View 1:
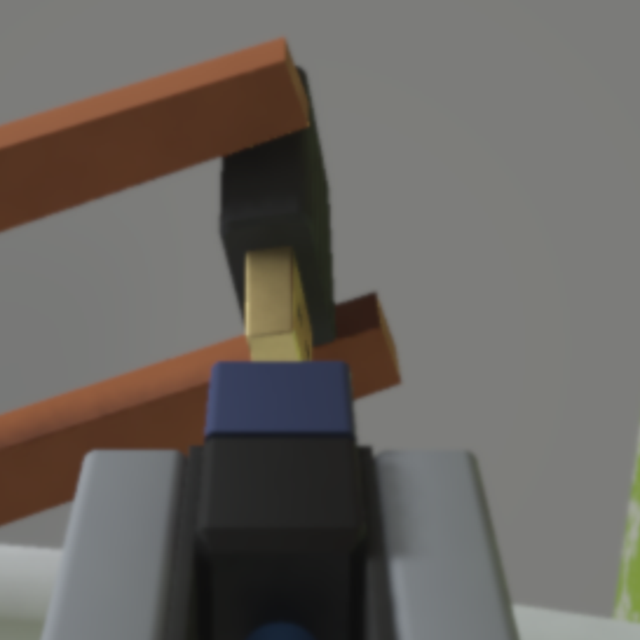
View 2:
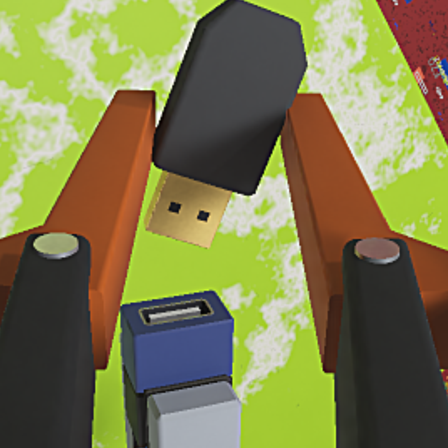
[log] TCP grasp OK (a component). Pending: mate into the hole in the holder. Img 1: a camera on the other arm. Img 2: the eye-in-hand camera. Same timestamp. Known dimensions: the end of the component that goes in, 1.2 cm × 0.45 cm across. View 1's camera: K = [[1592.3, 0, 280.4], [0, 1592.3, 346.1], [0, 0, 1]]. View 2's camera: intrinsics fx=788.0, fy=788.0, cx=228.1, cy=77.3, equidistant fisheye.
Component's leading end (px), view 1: [281, 378]
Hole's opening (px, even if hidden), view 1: [280, 461]
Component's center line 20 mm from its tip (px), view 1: [279, 237]
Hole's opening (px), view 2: [175, 311]
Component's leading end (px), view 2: [175, 235]
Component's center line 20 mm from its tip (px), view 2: [216, 132]
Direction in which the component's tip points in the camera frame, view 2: [-0.36, 0.92, 0.15]
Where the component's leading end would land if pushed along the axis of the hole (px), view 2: [176, 311]
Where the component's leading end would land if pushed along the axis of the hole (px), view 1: [281, 459]
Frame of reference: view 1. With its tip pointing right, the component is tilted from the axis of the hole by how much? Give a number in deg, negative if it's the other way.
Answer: 1
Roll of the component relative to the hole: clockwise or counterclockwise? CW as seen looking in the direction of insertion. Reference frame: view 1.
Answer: Clockwise
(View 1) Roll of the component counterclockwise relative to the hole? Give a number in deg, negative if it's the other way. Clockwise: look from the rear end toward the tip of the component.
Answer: -10
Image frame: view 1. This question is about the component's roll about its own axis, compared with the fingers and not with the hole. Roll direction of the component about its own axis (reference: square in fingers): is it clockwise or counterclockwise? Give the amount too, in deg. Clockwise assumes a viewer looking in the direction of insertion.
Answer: 11 degrees counterclockwise
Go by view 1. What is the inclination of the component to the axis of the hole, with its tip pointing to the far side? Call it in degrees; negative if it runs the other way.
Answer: 21
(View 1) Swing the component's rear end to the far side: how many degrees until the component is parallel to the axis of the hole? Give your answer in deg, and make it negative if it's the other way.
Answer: 21
